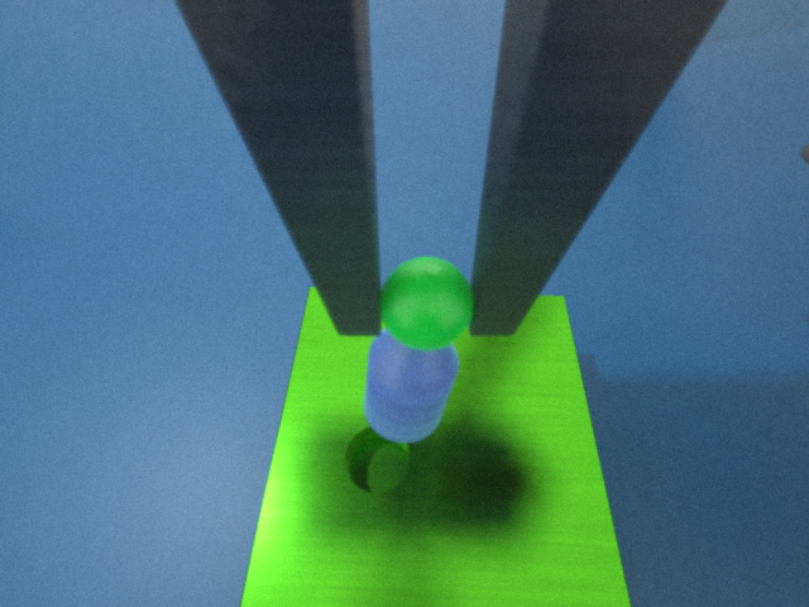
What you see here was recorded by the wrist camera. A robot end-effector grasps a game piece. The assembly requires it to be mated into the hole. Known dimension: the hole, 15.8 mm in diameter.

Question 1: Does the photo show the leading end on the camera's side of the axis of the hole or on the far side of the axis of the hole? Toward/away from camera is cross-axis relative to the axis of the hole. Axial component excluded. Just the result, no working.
far side
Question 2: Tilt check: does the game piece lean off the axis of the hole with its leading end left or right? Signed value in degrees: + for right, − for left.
-8
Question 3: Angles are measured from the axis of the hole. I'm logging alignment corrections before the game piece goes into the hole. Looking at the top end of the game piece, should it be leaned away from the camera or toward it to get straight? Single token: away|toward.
toward
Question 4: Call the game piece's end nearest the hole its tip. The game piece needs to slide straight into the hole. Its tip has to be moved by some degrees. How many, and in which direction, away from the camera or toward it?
9 degrees, away from the camera.
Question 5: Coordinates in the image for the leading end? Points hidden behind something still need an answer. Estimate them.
[402, 406]
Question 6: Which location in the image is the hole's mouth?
[377, 457]
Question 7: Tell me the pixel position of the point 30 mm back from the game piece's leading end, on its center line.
[426, 302]
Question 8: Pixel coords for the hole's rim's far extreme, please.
[375, 425]
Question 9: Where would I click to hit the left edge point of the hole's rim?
[344, 461]
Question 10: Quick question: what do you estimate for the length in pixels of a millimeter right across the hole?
4.1
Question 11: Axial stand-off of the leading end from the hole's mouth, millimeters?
Unclear from nearly end-on: about 19 to 30 mm. A look from the side would help.
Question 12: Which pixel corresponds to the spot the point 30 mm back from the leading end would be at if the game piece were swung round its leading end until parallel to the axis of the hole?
[401, 328]
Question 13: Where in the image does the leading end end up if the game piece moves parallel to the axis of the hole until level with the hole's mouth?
[403, 442]
